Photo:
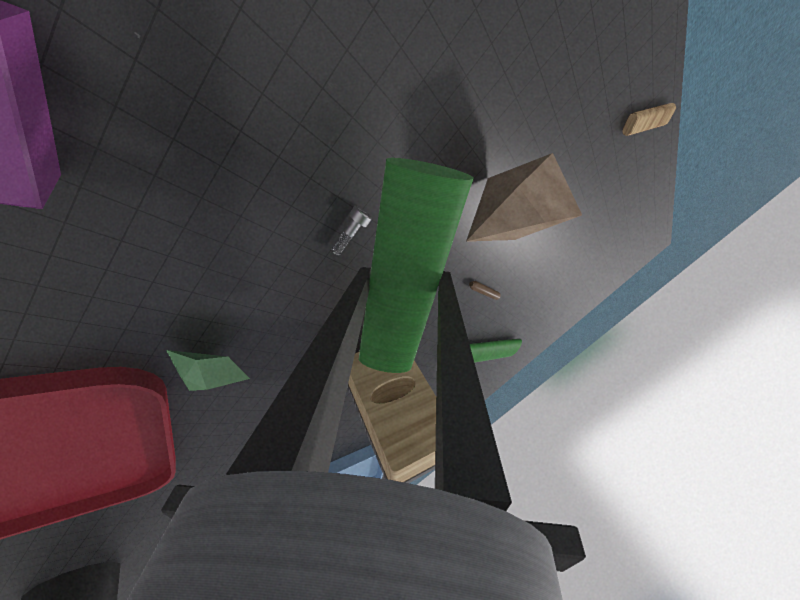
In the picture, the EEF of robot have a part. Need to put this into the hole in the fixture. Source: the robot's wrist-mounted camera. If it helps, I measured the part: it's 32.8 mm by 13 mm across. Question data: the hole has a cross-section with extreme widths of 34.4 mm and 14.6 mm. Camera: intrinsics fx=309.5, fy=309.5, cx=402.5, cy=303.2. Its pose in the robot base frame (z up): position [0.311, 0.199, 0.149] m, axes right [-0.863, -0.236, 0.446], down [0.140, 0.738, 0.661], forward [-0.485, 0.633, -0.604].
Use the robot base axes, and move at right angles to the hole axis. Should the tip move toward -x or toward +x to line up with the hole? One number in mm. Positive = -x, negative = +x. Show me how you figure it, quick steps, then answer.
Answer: Move to the right ≈ 6.0 mm, along [-0.87, -0.19, 0.45]
Move further from the camera ≈ 5.3 mm, along [-0.44, -0.09, -0.89]
x: 6.0 × -0.87 + 5.3 × -0.44 = -7.6 mm
So: 7.6

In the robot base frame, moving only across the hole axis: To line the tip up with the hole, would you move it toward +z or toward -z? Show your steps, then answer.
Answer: Move to the right ≈ 6.0 mm, along [-0.87, -0.19, 0.45]
Move further from the camera ≈ 5.3 mm, along [-0.44, -0.09, -0.89]
z: 6.0 × 0.45 + 5.3 × -0.89 = -2.0 mm
So: -z

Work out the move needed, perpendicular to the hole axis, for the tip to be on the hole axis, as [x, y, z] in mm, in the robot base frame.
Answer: [-7.6, -1.6, -2.0]

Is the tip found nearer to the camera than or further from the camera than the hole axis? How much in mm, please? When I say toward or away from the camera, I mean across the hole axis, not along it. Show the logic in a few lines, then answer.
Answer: Tip at (385, 363), hole at (393, 389)
Gap along the axis ≈ 42.4 mm
Pushed straight in, it lands at (384, 396)
Its miss has a component of 6.8 px nearer to the camera
Scale that way ≈ 1.29 px/mm
Offset = 6.8 / 1.29 = 5.3 mm
So: Nearer, 5.3 mm

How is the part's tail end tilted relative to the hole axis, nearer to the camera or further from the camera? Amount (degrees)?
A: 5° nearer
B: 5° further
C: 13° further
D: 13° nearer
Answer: B

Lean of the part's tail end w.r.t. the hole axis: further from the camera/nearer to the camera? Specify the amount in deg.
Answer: Further, 5°

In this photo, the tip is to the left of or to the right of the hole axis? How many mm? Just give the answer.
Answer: Left, 6.0 mm

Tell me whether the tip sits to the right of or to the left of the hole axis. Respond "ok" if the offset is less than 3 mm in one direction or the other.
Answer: Left

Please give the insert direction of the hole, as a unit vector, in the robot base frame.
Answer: [-0.21, 0.98, 0.00]

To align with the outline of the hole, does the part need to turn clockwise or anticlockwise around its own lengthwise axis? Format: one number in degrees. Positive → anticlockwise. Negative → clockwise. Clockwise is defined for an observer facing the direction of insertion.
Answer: 32

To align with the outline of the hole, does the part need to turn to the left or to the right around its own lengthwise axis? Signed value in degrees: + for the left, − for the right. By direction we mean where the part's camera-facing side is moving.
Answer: -32

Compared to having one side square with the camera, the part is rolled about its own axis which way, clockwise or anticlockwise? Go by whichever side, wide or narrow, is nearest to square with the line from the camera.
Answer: Anticlockwise
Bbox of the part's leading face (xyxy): [358, 353, 410, 372]
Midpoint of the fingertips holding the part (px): (405, 273)
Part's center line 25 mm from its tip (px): (391, 335)
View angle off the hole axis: 28°
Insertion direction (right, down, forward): [-0.05, 0.69, 0.72]
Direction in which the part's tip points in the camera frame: [-0.18, 0.74, 0.65]
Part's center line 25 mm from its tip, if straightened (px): (385, 337)
